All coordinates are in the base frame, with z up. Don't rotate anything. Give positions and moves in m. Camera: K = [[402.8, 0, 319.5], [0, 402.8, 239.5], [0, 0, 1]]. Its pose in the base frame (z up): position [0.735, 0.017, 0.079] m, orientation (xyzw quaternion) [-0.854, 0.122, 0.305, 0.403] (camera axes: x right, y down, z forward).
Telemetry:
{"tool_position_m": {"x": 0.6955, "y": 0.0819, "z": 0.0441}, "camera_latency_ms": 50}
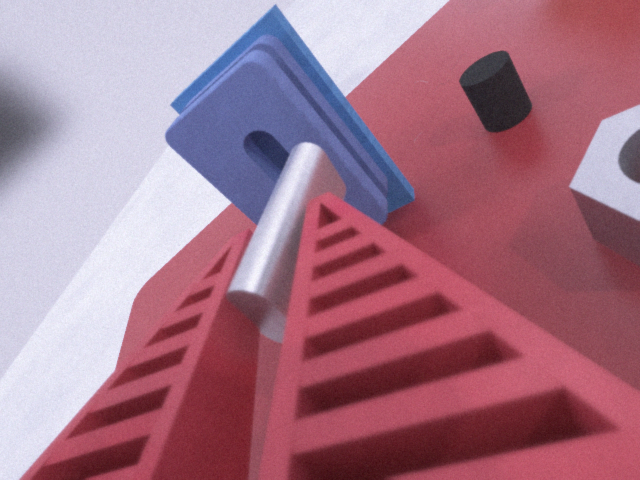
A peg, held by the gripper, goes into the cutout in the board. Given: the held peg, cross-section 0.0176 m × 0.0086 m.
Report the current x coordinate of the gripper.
0.6955 m
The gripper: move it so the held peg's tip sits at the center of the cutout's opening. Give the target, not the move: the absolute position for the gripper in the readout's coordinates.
{"x": 0.6810, "y": 0.0994, "z": 0.0476}
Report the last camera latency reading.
50 ms
